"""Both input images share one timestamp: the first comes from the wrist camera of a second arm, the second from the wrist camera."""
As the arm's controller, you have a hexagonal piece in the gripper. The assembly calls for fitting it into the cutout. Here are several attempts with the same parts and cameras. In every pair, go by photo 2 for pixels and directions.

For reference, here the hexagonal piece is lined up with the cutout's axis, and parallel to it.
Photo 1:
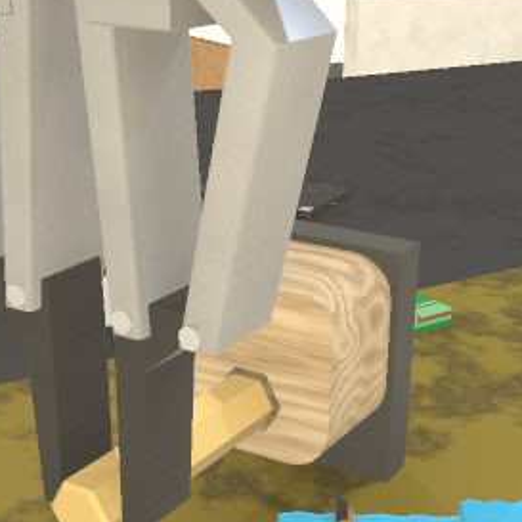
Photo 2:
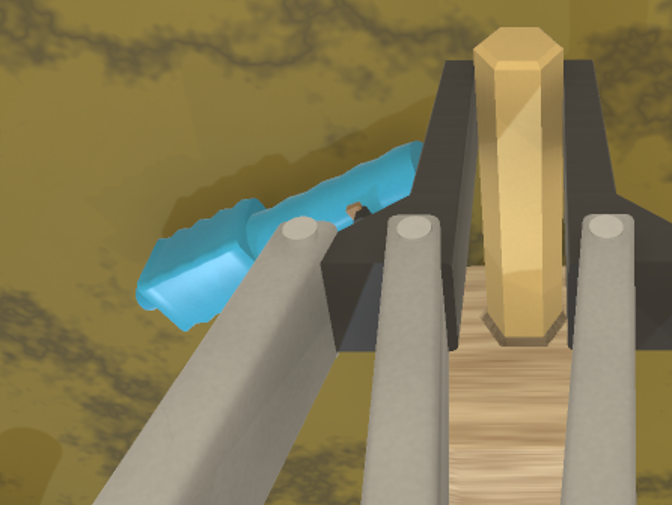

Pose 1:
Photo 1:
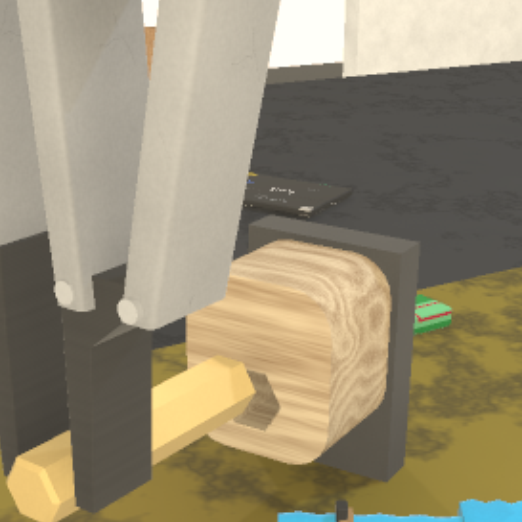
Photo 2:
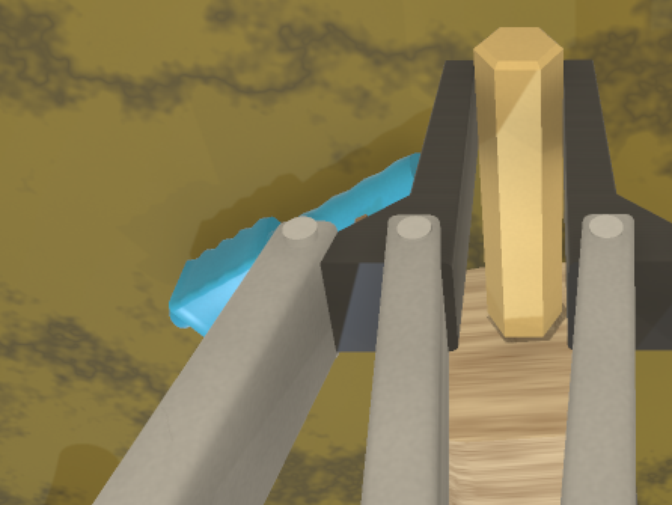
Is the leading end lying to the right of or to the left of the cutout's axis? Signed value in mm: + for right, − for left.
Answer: -1

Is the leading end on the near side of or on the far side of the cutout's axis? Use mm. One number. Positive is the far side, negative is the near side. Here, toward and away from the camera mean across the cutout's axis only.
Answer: -7

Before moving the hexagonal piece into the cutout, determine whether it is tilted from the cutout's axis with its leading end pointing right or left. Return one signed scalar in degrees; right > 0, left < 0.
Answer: -5

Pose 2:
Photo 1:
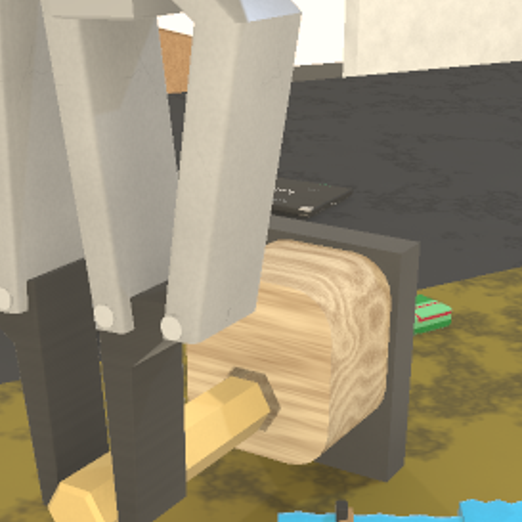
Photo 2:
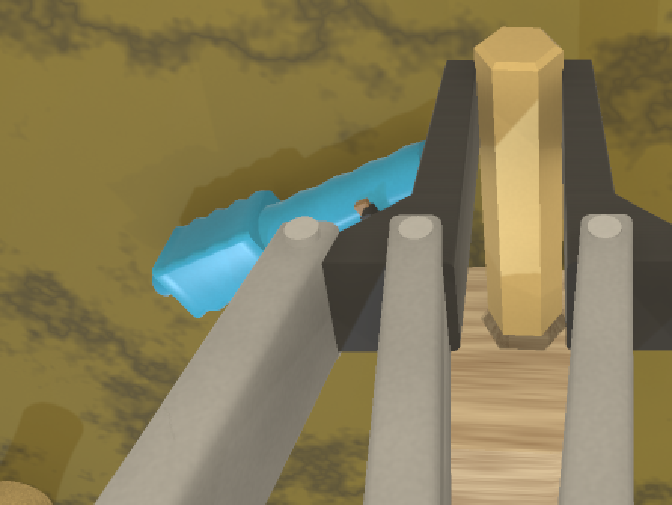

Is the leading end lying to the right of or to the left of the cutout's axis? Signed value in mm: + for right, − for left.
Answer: 0

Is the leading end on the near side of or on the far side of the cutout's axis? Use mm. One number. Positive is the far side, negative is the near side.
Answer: 0

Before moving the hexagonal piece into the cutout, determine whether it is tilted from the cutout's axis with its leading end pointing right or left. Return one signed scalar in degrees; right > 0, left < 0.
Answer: 0

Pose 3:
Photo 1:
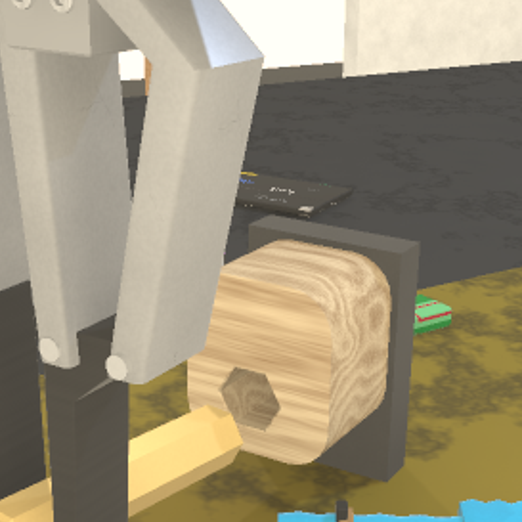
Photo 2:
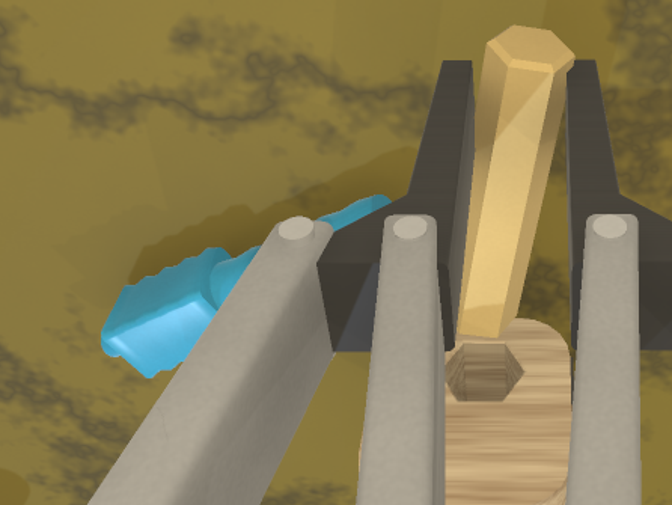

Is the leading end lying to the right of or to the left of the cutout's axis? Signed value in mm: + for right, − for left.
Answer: 0

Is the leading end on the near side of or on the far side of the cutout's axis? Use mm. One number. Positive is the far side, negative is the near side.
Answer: 4

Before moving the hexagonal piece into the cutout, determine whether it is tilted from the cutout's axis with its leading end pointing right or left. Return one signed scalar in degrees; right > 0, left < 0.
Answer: -10

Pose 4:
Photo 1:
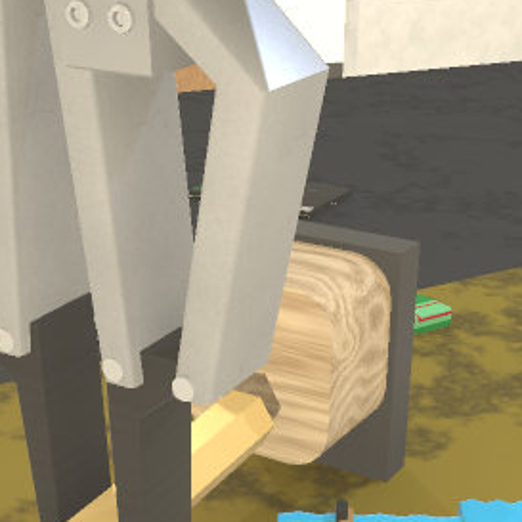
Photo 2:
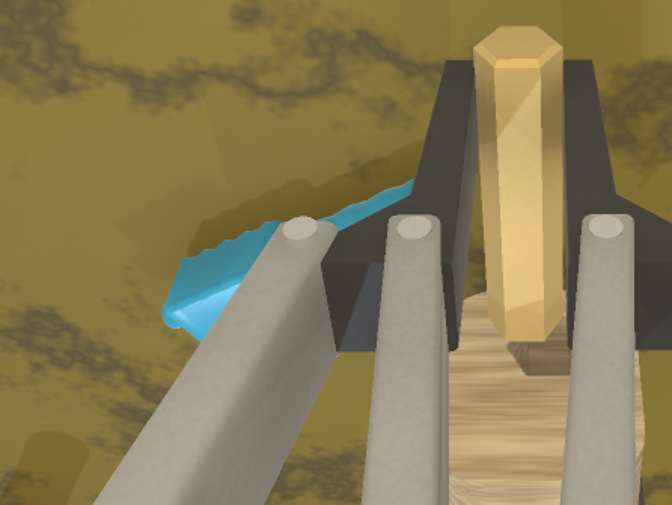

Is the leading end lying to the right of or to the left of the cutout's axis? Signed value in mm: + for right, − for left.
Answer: -5

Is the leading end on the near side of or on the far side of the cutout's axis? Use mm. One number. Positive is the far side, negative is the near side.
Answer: 0

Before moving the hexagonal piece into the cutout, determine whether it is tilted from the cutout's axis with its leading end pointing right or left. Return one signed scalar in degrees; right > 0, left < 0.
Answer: 0

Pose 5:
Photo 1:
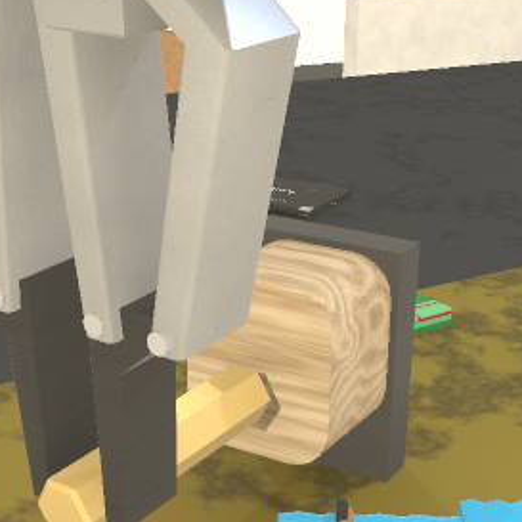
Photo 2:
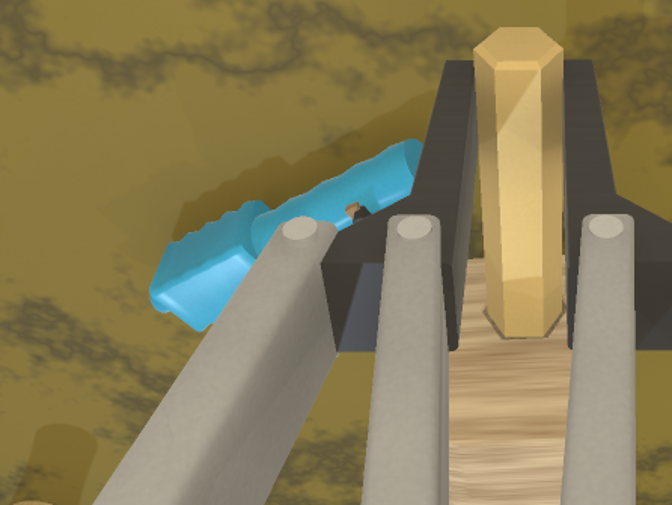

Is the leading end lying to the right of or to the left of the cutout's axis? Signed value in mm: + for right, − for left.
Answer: 0

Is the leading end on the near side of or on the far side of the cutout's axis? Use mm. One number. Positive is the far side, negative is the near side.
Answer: -3

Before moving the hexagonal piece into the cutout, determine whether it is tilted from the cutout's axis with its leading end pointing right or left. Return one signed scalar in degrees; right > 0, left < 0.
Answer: -4
